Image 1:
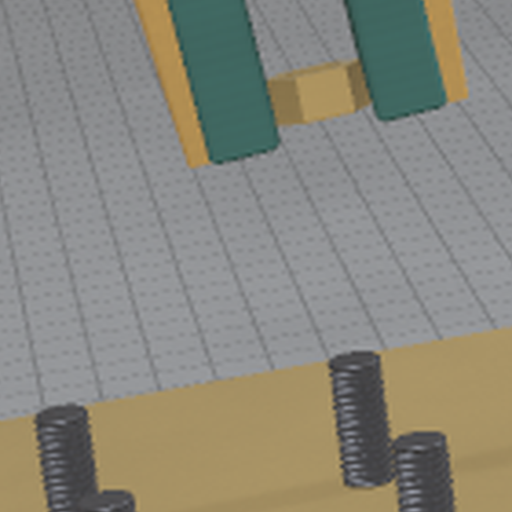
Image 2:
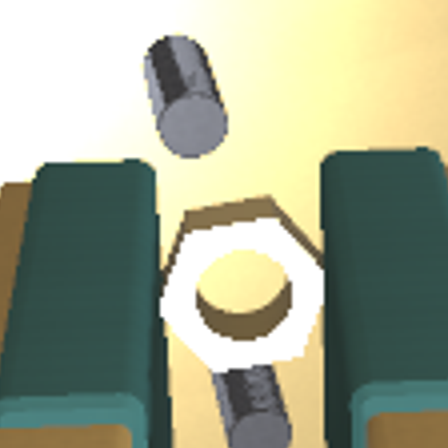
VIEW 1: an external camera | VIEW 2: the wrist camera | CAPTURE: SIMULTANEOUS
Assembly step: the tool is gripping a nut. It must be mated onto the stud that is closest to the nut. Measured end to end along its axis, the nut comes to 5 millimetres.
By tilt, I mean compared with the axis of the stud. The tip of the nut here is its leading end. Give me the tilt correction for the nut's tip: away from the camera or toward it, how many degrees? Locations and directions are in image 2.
Toward the camera, 9.0°

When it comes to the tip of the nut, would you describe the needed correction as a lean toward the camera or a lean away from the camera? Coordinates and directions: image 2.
Toward

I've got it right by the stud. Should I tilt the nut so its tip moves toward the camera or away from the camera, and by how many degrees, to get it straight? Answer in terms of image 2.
Tip toward the camera, 9.0°

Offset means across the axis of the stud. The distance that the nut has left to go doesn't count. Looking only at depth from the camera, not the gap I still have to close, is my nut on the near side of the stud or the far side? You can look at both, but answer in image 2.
It's on the near side.

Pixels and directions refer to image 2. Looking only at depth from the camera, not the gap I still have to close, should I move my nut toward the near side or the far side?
Toward the far side.

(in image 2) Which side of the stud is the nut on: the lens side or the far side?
the lens side
